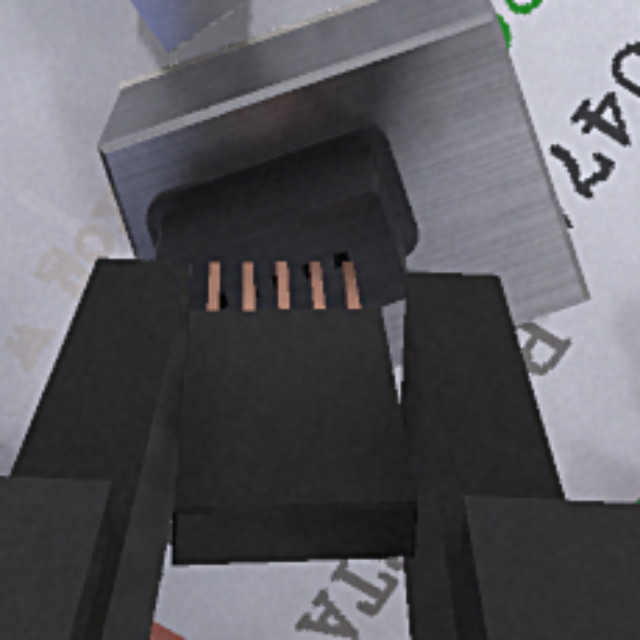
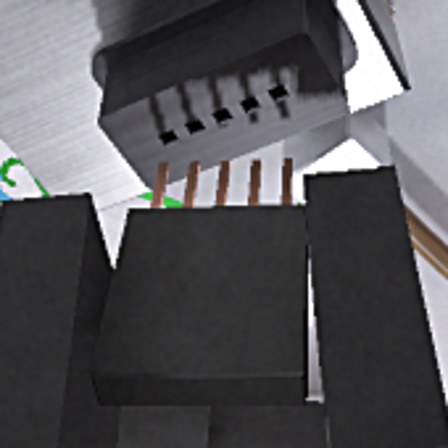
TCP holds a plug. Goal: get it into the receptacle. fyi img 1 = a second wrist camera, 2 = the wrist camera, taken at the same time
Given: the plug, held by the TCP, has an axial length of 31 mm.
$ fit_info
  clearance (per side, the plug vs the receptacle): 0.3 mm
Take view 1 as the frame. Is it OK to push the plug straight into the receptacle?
Not yet. Tilt the plug's tail end 4° to the left, pivoting on its leading end. Roll it 21° anticlockwise, as seen from its tail end. Shift the plug 4.0 mm further from the camera. Then slide it straight in.

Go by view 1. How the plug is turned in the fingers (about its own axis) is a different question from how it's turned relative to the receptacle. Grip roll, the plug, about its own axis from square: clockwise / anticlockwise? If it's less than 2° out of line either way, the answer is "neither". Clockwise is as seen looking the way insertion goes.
neither
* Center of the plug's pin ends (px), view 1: (281, 266)
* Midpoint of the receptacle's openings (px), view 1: (279, 282)
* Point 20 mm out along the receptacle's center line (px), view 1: (272, 428)
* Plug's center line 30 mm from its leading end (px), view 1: (295, 530)
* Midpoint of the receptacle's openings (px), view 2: (222, 116)
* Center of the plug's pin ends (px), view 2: (225, 163)
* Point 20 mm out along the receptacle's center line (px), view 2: (221, 246)
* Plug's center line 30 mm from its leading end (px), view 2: (198, 386)
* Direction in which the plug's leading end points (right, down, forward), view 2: [0.09, -0.58, 0.81]
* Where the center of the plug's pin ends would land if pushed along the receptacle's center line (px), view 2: (225, 143)
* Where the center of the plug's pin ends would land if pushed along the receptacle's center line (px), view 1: (282, 246)

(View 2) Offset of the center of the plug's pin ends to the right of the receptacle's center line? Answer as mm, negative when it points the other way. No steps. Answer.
+0.4
